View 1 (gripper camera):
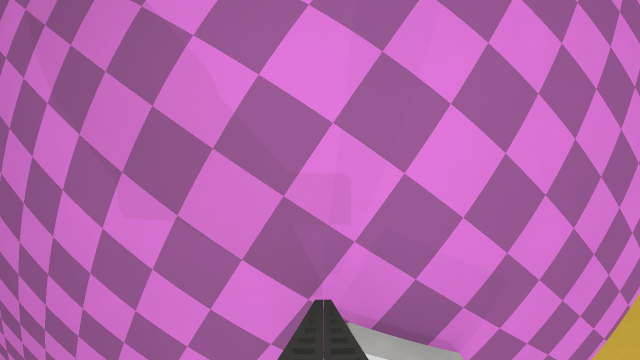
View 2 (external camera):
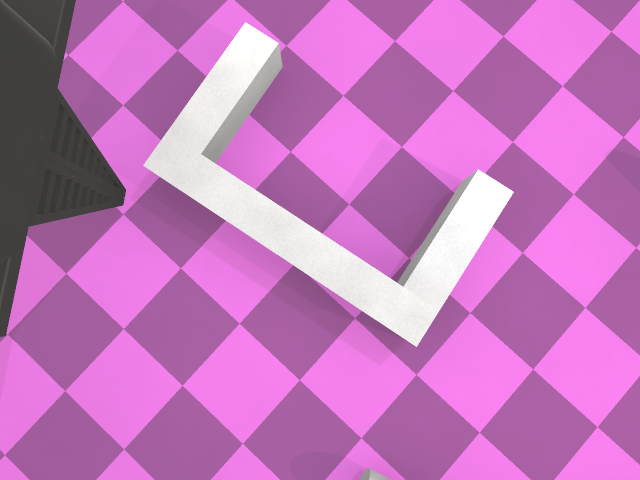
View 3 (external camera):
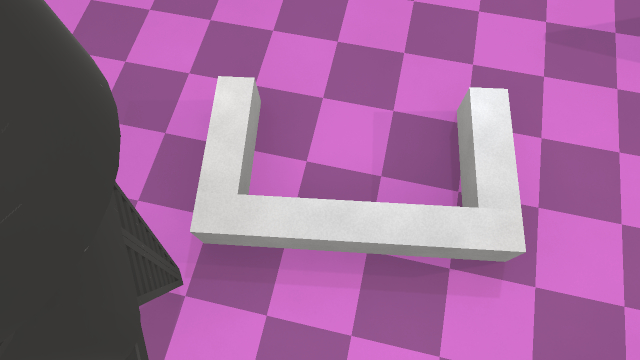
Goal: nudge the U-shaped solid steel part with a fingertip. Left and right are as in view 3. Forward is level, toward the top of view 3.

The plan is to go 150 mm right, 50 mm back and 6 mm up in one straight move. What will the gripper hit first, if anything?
Nothing
